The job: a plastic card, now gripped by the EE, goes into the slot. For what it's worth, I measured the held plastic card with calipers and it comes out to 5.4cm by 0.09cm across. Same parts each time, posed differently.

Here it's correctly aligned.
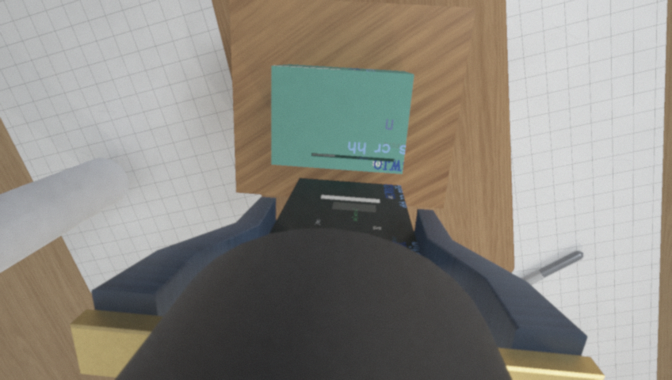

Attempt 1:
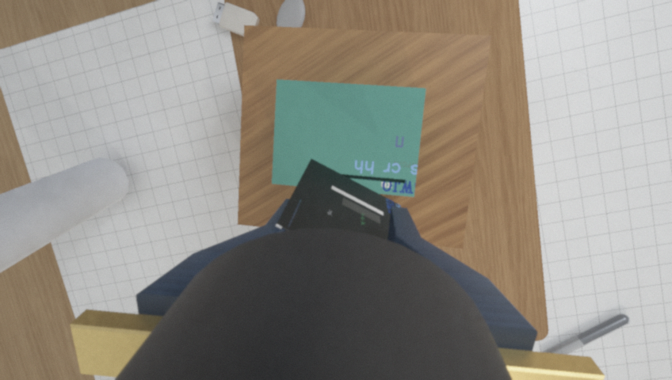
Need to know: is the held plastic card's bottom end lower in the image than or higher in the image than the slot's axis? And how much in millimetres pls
higher, 0.5 mm
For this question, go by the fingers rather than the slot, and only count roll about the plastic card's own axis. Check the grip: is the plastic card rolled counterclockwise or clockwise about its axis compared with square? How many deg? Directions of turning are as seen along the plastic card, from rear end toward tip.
clockwise, 24°
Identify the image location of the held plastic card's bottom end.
[356, 182]
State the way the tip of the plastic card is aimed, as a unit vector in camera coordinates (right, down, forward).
[0.07, -0.34, 0.94]

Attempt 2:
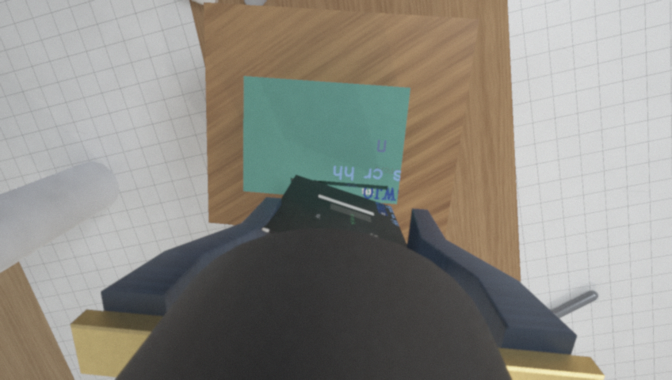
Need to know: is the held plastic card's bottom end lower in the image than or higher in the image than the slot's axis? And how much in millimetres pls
lower, 1.1 mm
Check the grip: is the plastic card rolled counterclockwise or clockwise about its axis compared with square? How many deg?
clockwise, 15°
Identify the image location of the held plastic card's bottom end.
[343, 191]
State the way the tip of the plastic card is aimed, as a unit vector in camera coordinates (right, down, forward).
[0.03, -0.25, 0.97]

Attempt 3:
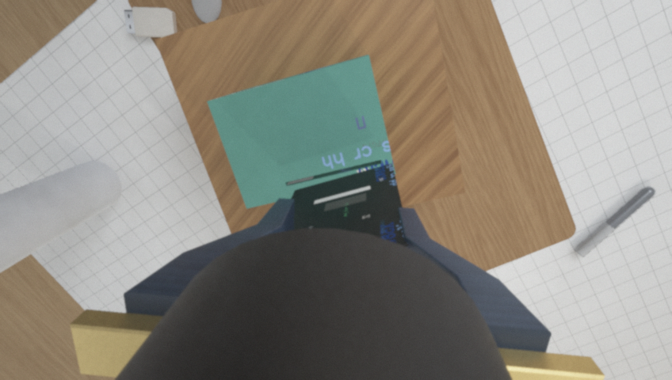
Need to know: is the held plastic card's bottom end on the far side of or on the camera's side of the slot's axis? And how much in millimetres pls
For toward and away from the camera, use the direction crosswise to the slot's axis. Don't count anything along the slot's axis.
camera's side, 2.1 mm
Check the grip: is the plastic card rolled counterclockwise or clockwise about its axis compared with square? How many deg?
counterclockwise, 21°
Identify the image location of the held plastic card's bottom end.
[342, 177]
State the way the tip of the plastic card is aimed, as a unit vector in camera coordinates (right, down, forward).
[0.07, -0.37, 0.92]

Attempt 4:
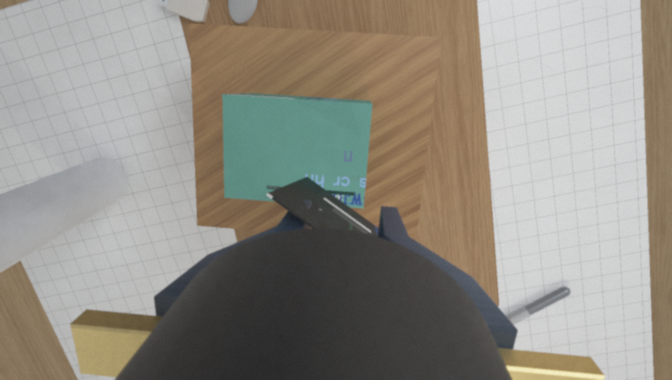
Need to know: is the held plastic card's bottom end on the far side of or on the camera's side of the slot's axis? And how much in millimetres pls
camera's side, 7.1 mm
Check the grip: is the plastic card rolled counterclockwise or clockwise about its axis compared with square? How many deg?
clockwise, 32°
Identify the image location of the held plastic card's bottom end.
[347, 206]
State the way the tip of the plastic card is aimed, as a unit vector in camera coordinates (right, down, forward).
[0.08, -0.11, 0.99]

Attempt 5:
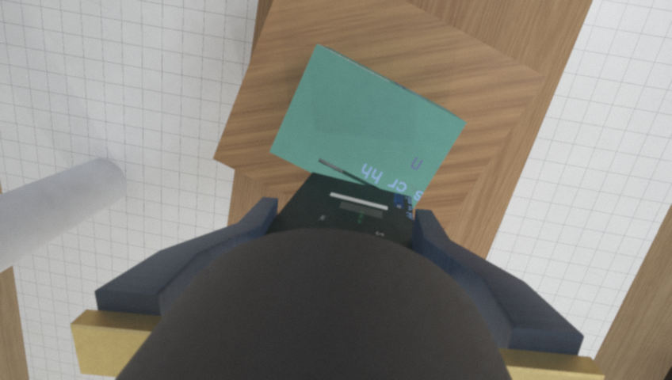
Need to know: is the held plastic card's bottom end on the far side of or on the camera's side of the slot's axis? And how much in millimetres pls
camera's side, 2.9 mm
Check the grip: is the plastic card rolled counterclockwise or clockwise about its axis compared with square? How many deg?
clockwise, 9°
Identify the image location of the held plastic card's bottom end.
[361, 184]
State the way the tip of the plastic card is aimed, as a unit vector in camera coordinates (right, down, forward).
[0.16, -0.32, 0.94]

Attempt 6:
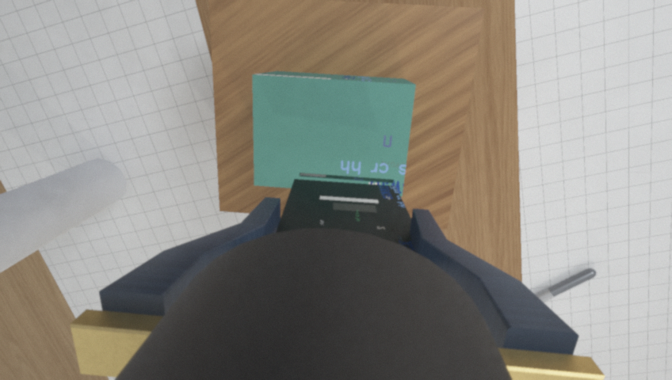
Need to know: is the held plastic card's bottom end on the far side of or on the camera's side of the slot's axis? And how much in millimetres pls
camera's side, 3.5 mm
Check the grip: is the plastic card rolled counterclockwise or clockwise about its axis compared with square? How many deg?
clockwise, 1°
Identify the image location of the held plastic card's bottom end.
[345, 183]
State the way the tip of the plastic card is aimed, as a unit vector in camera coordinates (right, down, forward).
[0.00, -0.33, 0.94]

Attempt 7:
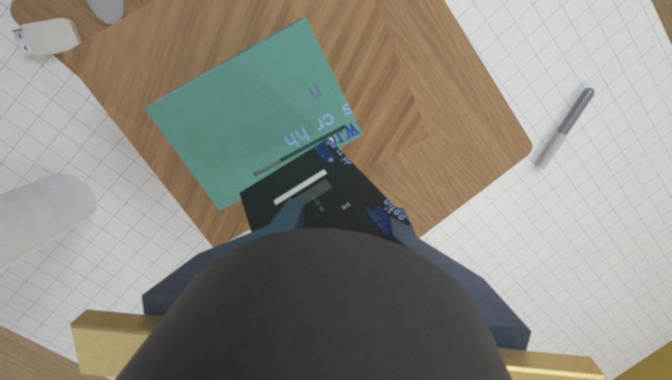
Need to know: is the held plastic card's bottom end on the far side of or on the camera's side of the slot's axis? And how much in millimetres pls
far side, 5.0 mm
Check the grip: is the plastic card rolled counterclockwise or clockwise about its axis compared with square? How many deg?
counterclockwise, 28°
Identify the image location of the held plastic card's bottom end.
[284, 165]
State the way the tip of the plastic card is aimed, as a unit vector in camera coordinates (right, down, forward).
[-0.34, -0.47, 0.82]
